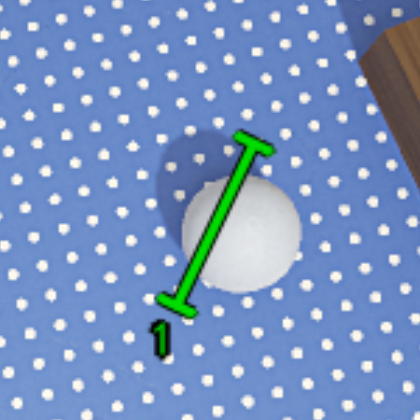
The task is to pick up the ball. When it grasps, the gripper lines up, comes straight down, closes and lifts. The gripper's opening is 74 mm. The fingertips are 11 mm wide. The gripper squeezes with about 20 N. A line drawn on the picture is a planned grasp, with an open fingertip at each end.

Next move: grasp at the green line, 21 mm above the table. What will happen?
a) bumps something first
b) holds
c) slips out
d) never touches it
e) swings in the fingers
b
